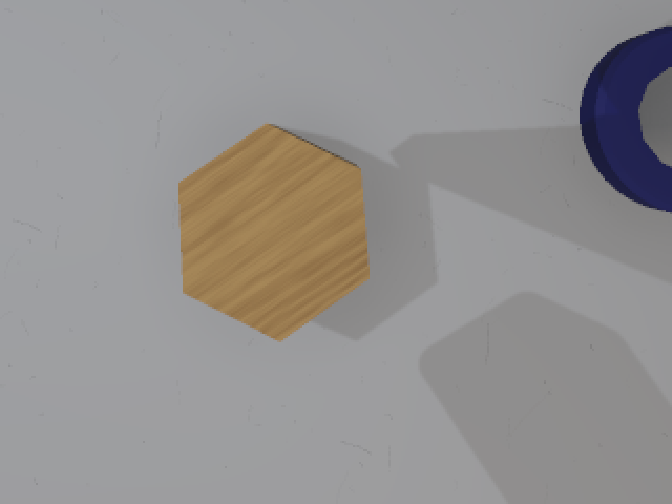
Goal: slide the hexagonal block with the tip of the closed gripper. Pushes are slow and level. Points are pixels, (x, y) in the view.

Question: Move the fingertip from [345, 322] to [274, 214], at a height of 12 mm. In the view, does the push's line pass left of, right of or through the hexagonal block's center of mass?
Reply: Through it

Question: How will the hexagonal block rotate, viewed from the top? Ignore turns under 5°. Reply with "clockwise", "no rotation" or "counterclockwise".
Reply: no rotation
